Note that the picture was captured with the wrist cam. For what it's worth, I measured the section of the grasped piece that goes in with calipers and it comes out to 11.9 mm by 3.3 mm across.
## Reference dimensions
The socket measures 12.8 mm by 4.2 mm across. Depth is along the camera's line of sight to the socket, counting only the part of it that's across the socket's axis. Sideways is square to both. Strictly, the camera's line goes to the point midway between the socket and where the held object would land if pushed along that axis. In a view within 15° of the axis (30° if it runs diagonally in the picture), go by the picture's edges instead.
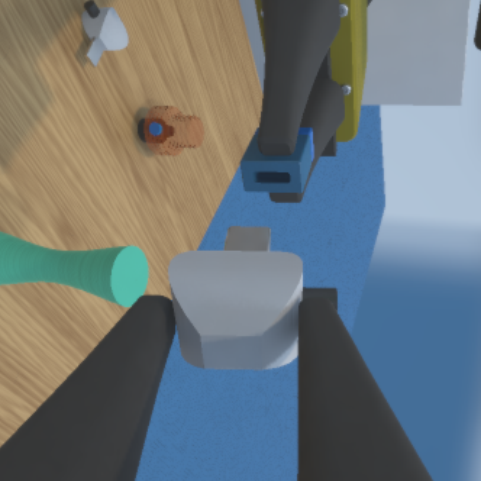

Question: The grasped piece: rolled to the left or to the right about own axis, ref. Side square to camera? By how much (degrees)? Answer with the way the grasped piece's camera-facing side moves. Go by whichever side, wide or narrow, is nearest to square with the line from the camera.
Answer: Left, 9.2°

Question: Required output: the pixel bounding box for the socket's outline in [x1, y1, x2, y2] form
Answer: [251, 171, 291, 183]

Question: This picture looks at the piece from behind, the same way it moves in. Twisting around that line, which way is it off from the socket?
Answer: Clockwise.

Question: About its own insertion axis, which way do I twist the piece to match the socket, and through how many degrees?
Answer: Counterclockwise, through 5.1 degrees.

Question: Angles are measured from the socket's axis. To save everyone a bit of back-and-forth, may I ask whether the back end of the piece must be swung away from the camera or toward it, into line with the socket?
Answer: Away

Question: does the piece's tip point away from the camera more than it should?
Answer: yes

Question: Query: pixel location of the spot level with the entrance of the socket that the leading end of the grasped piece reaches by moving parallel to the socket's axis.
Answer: (275, 166)

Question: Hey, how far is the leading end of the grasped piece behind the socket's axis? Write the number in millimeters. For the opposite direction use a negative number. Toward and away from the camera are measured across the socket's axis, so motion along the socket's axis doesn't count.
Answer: -4.4

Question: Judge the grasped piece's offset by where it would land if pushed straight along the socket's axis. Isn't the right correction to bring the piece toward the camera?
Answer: No

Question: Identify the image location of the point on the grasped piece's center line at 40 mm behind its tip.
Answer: (235, 327)

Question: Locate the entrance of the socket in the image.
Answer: (271, 177)

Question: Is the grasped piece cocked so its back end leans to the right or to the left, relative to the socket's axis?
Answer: Right

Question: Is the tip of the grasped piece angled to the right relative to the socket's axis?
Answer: No

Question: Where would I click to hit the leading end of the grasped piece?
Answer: (249, 231)

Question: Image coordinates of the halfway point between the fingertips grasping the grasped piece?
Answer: (236, 315)

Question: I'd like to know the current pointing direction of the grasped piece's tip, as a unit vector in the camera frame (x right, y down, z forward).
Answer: [0.01, -0.62, 0.78]
